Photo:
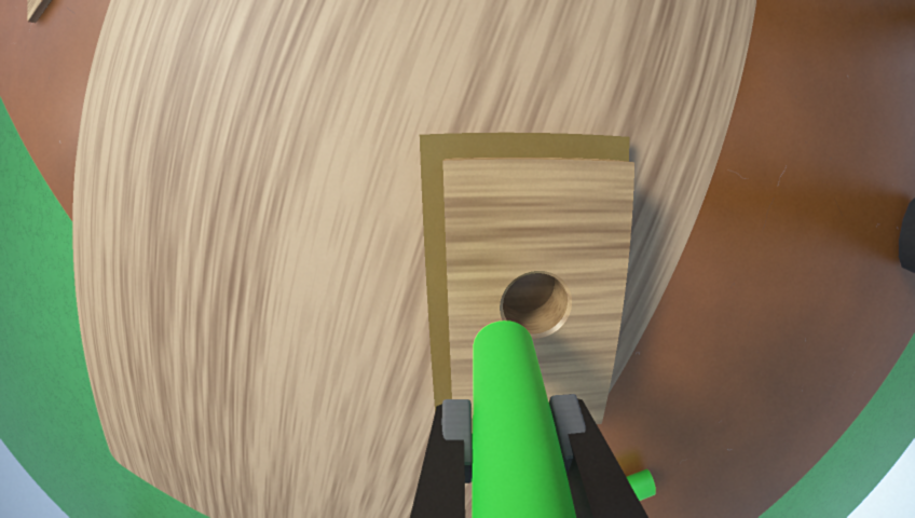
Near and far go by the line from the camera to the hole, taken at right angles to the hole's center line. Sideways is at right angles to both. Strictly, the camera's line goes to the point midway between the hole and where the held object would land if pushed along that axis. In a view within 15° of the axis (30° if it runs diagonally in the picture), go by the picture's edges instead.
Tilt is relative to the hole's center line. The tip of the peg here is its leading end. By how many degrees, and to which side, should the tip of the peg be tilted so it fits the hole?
2° to the left
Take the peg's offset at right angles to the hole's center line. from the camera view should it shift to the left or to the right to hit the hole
to the right
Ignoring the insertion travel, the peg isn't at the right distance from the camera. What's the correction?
Bring it closer to the camera.
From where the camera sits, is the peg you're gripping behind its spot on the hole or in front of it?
Behind
